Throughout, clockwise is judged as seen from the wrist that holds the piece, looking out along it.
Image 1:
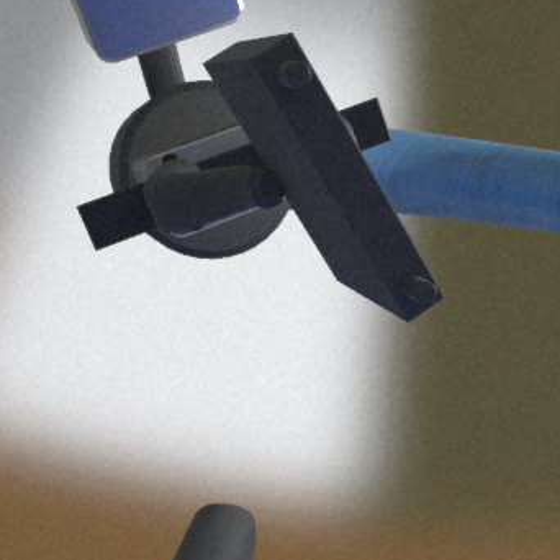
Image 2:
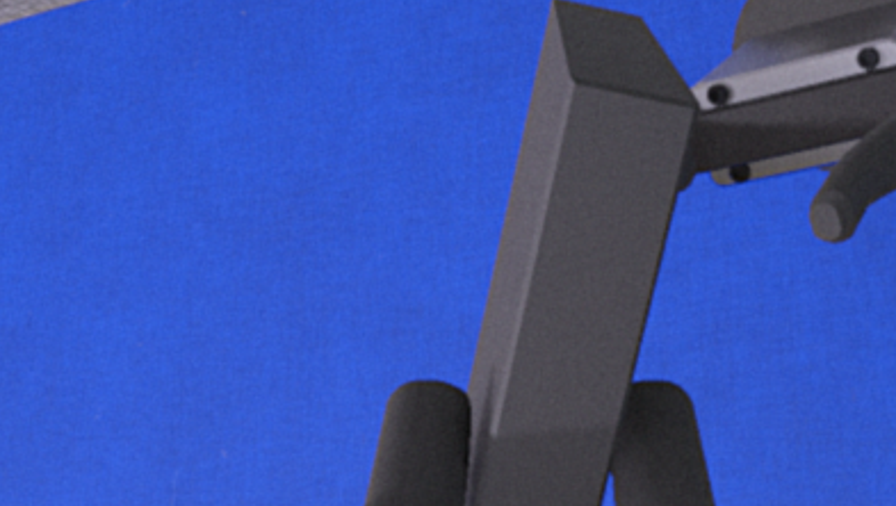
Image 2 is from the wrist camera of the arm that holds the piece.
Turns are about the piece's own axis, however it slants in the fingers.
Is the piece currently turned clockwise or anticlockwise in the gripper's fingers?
Clockwise

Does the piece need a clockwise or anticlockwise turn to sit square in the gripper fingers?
Anticlockwise
